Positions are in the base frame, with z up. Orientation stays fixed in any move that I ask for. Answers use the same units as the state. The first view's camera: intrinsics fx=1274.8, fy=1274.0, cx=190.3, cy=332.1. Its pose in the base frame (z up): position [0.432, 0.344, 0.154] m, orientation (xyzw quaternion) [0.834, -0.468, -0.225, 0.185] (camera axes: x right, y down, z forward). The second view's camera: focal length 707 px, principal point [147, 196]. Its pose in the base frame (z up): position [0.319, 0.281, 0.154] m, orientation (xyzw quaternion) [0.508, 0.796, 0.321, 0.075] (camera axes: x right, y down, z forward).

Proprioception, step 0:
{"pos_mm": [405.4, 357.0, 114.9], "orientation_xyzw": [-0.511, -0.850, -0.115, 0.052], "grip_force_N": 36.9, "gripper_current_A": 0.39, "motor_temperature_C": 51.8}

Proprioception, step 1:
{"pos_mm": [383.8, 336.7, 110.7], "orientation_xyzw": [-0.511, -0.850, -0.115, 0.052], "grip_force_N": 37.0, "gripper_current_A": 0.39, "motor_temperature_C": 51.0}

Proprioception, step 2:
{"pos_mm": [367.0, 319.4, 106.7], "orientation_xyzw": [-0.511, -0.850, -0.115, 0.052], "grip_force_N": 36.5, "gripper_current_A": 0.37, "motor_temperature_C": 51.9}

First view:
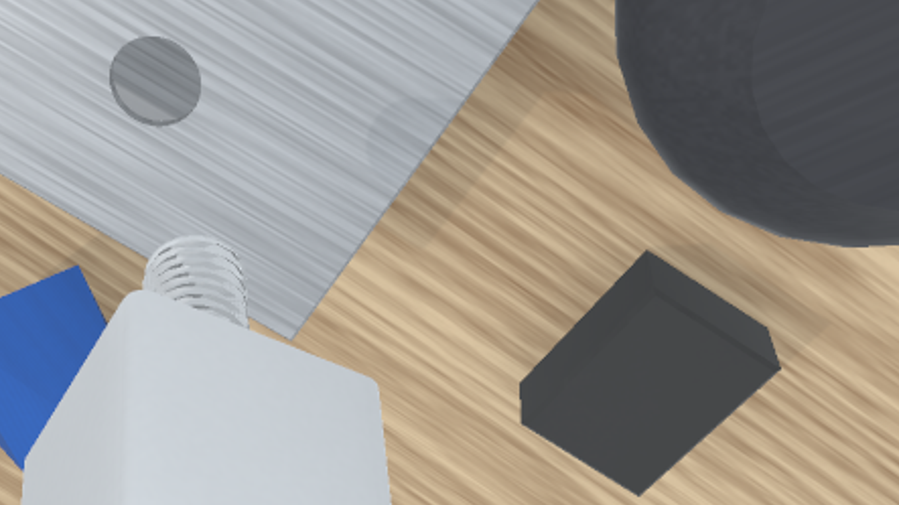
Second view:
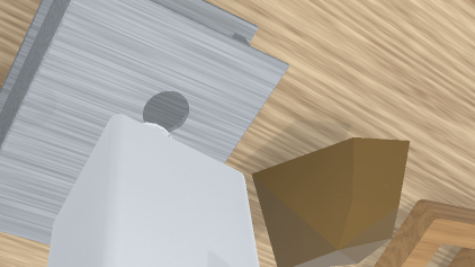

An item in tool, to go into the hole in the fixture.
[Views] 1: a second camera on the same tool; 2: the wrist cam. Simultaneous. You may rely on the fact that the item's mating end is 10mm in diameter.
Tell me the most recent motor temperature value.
51.9 C
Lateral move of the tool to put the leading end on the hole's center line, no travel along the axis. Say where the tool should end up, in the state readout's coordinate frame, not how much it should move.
[370.1, 332.3, 106.7]
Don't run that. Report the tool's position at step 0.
[405.4, 357.0, 114.9]
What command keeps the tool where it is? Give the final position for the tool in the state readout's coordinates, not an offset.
[367.0, 319.4, 106.7]
